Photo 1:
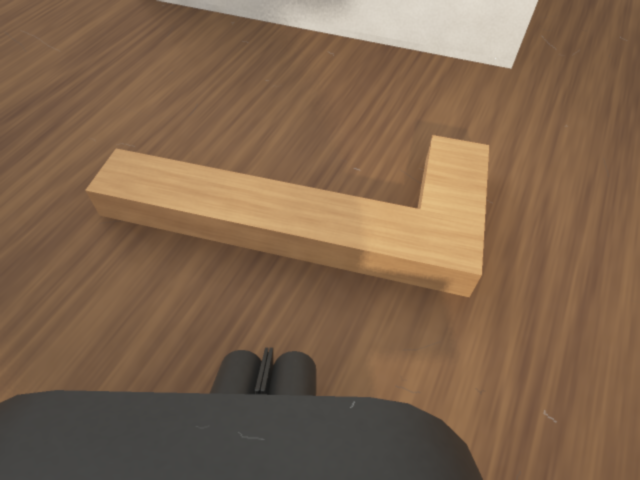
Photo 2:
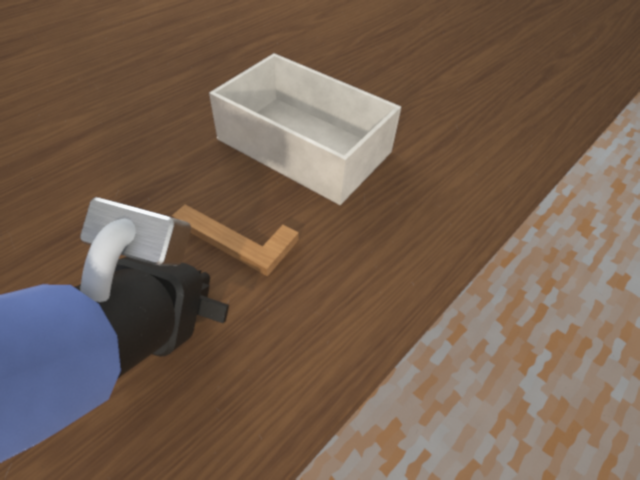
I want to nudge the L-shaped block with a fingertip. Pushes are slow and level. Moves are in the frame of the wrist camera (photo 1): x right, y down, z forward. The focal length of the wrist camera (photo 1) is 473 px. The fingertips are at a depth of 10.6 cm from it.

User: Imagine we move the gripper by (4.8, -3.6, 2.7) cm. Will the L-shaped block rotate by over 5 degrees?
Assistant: Yes

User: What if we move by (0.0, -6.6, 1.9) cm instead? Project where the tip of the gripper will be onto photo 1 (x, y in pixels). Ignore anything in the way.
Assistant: (275, 105)

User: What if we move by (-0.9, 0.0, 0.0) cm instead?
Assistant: (228, 375)
